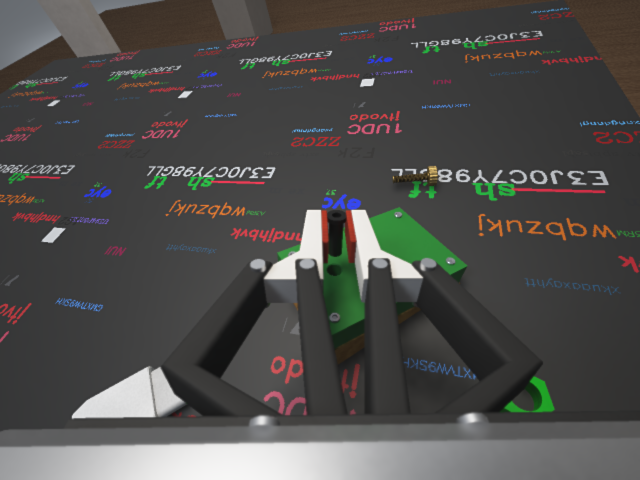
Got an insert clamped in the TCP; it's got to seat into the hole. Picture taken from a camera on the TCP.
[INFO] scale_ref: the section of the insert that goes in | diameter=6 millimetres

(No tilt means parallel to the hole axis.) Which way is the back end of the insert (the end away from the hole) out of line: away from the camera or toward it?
Away from the camera
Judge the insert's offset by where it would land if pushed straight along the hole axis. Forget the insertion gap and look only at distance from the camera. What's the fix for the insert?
Move it toward the camera.
